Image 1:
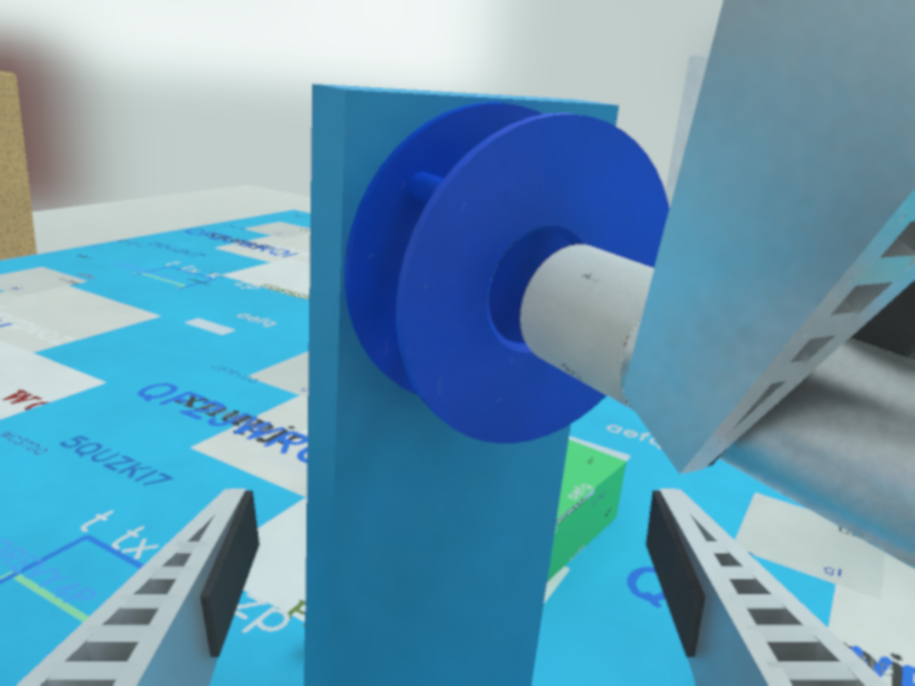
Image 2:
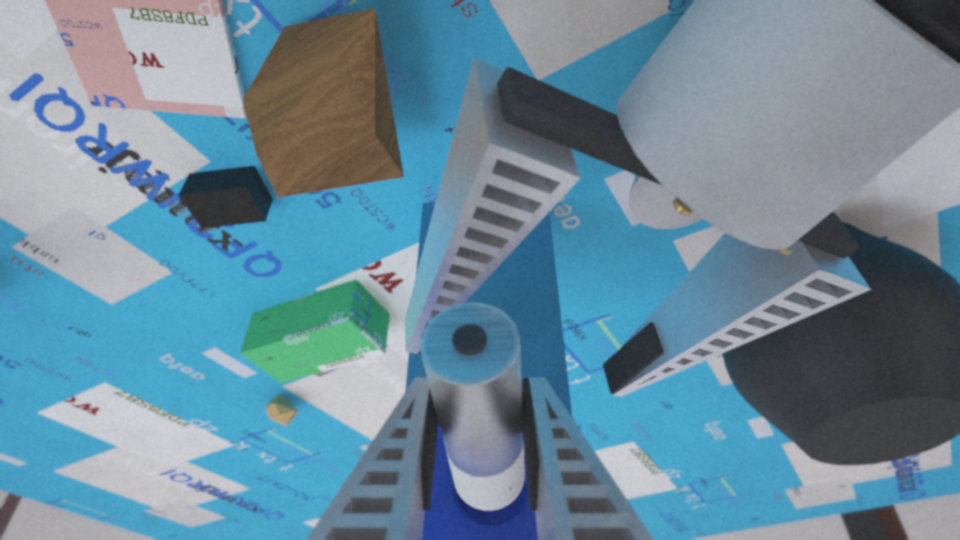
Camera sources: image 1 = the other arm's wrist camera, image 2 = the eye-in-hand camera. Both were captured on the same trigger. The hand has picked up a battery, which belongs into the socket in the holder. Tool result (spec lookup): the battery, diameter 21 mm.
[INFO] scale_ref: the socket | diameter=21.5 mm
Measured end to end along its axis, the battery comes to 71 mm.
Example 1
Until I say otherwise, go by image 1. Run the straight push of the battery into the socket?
Yes. It's lined up and straight, so guide it straight in.

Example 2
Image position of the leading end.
(568, 303)

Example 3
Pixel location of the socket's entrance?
(541, 290)

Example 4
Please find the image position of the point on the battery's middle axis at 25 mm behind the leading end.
(677, 353)

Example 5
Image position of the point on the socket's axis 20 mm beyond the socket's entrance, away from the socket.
(618, 325)

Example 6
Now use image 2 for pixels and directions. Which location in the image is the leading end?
(489, 475)

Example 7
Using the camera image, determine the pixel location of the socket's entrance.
(490, 485)

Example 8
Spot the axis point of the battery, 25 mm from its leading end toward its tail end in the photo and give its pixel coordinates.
(483, 437)

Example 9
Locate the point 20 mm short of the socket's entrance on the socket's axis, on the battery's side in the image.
(486, 457)

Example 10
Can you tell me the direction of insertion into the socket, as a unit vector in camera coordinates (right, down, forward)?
[0.07, 0.66, 0.75]

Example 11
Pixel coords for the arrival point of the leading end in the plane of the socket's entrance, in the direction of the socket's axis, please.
(490, 485)

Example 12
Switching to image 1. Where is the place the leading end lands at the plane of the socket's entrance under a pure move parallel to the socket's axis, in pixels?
(541, 291)
